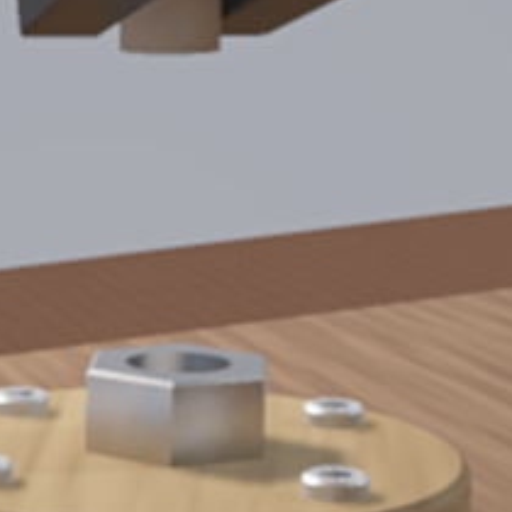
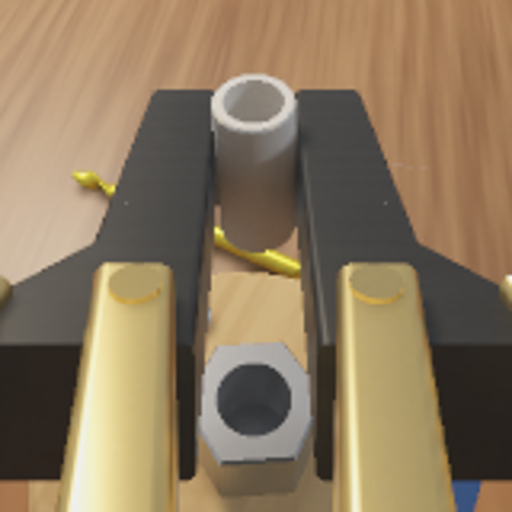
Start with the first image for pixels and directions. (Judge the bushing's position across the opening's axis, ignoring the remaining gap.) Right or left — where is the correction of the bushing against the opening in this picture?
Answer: Right

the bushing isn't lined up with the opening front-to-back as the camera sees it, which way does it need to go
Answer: forward, toward the camera

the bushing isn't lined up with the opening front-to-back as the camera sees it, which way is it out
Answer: back, away from the camera
